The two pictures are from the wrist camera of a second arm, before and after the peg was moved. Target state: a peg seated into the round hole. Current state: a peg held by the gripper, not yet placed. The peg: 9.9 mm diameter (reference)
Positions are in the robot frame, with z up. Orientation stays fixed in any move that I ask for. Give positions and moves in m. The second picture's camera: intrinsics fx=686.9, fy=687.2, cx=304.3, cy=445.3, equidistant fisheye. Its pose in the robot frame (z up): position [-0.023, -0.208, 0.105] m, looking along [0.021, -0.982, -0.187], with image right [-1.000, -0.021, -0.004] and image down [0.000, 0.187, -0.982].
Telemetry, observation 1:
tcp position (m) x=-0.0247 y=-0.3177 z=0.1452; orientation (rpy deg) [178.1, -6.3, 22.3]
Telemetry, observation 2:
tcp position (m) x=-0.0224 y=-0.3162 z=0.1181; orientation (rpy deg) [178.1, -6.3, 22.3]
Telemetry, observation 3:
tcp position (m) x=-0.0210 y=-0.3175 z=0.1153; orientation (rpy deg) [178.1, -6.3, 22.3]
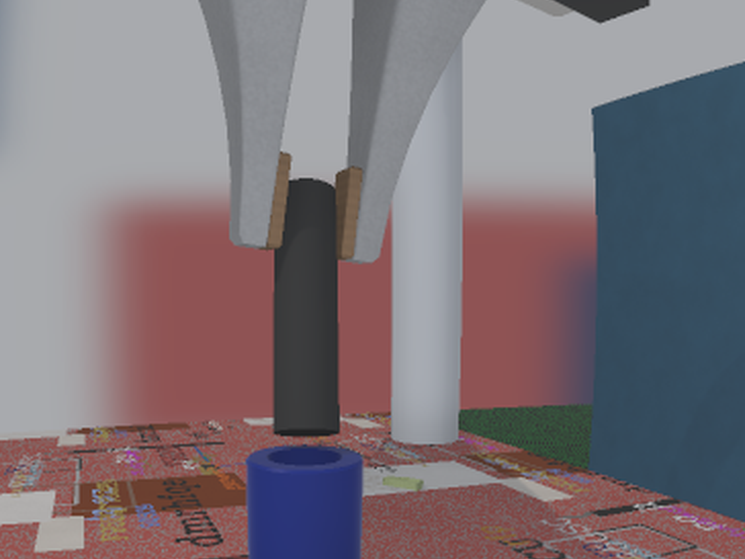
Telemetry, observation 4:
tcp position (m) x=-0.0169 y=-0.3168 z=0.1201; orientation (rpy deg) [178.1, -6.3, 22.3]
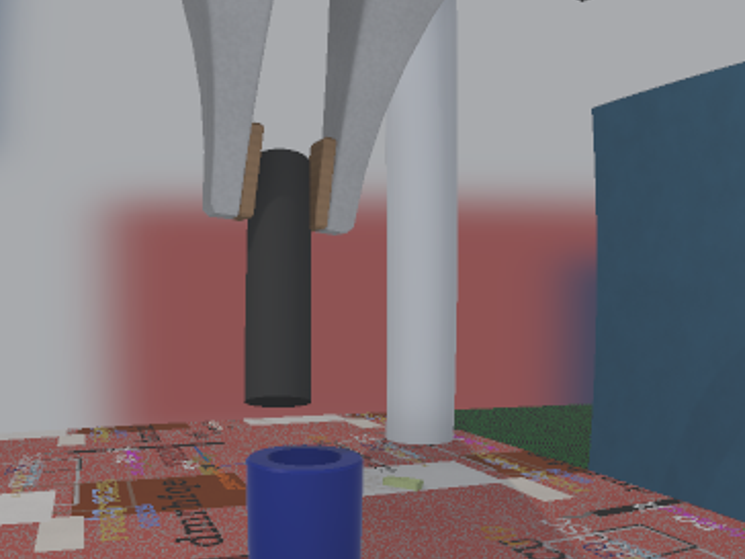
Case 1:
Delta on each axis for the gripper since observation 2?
x=0.0055 y=-0.0006 z=0.0020
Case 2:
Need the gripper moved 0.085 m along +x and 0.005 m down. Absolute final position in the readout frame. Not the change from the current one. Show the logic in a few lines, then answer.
Now at x=-0.0169 y=-0.3168 z=0.1201
Move by x=0.0850 y=0.0000 z=-0.0050
x: -0.0169 + 0.0850 = 0.0681
y: -0.3168 + 0.0000 = -0.3168
z: 0.1201 - 0.0050 = 0.1151
So: x=0.0681 y=-0.3168 z=0.1151
